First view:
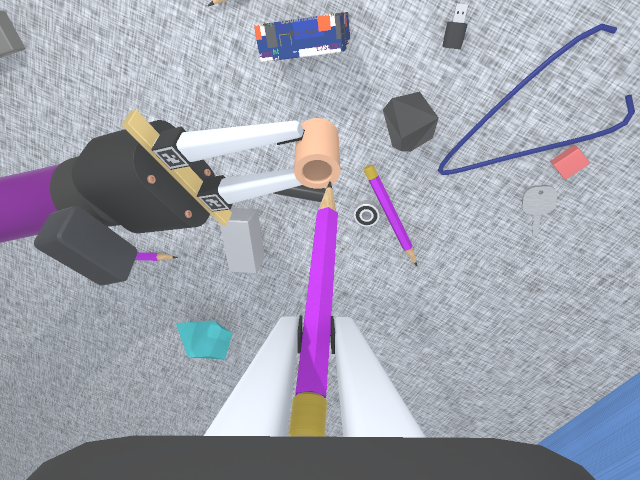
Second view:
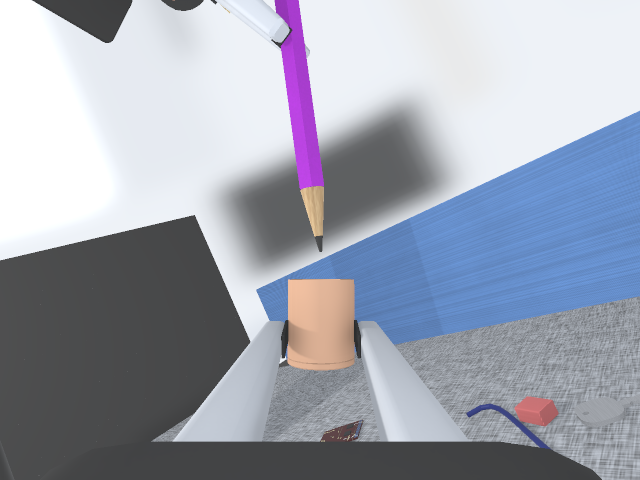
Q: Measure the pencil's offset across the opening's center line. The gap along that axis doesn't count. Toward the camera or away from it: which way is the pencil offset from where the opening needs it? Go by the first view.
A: Toward
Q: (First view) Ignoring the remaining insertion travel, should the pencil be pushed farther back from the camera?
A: Yes.
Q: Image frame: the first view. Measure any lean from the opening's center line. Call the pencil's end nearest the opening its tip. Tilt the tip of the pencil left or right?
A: Left
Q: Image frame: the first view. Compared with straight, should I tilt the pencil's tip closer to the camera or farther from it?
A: Closer to the camera.
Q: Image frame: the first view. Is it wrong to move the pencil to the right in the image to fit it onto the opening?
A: Yes
